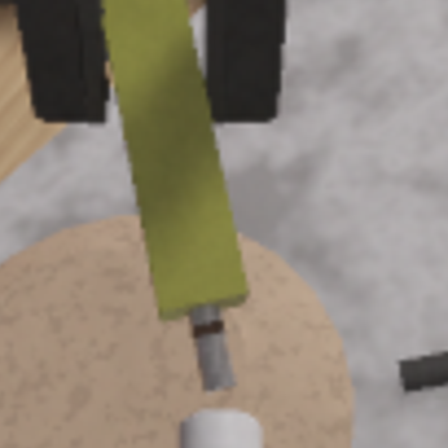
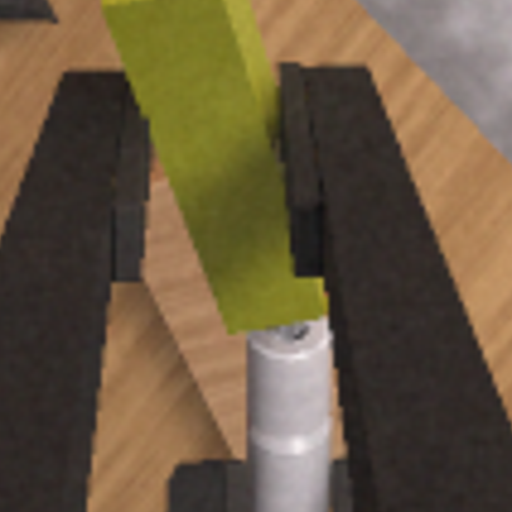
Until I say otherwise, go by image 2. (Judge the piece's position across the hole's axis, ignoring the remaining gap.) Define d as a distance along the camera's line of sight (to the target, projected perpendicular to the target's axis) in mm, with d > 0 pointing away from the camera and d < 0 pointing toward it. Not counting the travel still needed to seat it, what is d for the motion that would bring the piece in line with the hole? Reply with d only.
3
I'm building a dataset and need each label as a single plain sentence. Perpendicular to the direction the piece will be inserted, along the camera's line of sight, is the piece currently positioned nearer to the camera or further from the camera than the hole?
It is positioned nearer to the camera.
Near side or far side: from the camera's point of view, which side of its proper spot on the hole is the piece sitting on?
Near side
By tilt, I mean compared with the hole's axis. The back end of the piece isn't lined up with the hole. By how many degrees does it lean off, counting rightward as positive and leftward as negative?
-11°
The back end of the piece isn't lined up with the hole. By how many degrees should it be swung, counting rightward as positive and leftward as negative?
+11°
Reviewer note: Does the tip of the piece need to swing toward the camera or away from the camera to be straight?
The tip needs to swing 21° toward the camera.
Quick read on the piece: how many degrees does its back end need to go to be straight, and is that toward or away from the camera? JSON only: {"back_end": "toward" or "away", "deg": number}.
{"back_end": "away", "deg": 21}
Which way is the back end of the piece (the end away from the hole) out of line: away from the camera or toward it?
Toward it
